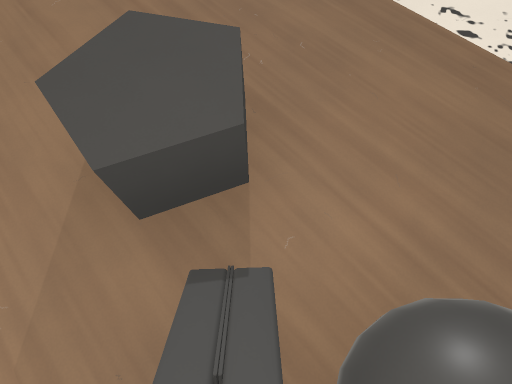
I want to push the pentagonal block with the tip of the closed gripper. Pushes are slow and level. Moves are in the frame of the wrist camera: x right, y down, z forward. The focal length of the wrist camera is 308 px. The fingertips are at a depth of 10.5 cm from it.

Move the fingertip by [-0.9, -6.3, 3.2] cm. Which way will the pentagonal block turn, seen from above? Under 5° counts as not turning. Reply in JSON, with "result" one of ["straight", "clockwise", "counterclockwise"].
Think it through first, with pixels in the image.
The push goes from [231, 278] to [217, 117].
In the image, it goes mostly up.
The center of mass is at [164, 112]. Projected to the push's height, it's at [169, 124].
The push's line passes right of the center of mass.
Pushing up, right of the center of mass, turns it counterclockwise.
Answer: {"result": "counterclockwise"}
